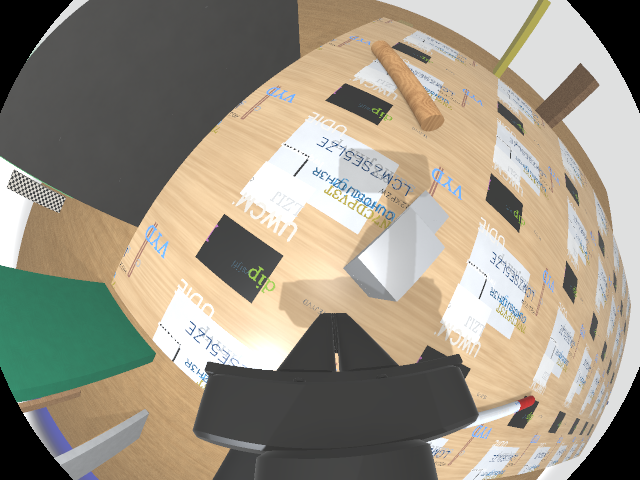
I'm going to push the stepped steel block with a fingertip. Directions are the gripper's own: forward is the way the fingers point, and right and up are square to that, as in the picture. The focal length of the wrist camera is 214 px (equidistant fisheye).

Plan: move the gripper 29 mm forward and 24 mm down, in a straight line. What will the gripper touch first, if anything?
Nothing

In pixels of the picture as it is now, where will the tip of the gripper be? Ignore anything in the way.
(329, 308)

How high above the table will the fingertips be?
10 mm

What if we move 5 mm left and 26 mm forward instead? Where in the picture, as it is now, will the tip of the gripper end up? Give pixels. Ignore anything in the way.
(323, 287)

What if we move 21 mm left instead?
(297, 314)

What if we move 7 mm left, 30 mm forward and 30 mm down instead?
(320, 312)

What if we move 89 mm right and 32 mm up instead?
(477, 266)

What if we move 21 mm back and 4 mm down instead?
(335, 348)

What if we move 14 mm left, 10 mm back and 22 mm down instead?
(309, 348)

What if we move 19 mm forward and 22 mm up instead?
(333, 266)
